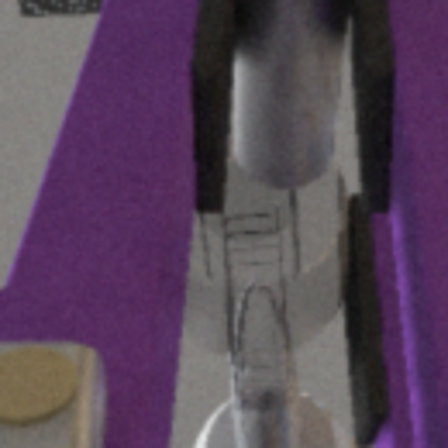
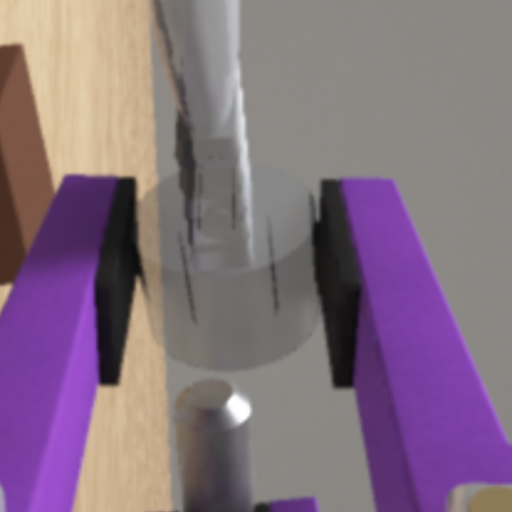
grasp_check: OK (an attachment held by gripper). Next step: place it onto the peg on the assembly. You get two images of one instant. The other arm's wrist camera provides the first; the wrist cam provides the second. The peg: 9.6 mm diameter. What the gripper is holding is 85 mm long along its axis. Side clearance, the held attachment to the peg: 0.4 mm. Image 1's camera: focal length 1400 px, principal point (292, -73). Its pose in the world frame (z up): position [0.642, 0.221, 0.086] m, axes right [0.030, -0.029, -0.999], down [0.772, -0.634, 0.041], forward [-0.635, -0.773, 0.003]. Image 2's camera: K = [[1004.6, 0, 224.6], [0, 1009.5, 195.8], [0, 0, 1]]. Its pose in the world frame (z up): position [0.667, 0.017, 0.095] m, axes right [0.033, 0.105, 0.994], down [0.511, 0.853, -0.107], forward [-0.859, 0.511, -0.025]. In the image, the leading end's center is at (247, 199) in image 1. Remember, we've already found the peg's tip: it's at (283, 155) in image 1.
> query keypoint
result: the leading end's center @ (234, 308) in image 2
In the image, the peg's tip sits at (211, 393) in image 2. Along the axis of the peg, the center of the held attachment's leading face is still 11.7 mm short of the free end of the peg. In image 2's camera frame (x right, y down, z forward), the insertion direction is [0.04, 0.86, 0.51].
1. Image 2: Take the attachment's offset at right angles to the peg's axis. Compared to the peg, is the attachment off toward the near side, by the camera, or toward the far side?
Toward the far side, 2 mm.
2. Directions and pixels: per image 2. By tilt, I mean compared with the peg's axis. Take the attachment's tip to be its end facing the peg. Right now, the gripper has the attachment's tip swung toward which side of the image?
Right
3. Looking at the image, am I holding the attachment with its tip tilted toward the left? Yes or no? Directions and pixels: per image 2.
No
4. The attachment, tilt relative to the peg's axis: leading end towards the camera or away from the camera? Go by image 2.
away
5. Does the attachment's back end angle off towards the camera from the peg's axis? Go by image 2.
yes
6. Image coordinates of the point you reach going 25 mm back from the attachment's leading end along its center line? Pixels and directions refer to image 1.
(258, 320)
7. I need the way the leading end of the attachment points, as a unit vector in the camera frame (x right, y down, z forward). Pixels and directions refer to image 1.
[-0.03, -0.70, -0.71]
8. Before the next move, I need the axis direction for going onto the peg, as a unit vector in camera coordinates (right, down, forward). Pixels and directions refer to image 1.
[0.03, -0.64, -0.77]
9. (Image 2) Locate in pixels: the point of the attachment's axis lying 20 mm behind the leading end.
(217, 172)
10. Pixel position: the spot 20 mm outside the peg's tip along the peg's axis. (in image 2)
(202, 260)
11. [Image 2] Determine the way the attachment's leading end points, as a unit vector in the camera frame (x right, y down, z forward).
[0.10, 0.80, 0.59]
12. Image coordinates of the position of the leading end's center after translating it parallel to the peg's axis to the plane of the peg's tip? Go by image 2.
(238, 383)
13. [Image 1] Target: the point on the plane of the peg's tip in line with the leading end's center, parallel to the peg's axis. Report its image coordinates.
(248, 141)
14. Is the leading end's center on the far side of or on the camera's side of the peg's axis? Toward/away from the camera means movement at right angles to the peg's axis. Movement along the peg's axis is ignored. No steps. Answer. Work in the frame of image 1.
far side
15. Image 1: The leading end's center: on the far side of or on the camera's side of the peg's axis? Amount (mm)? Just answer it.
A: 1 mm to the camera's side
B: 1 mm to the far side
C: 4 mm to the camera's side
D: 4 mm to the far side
B
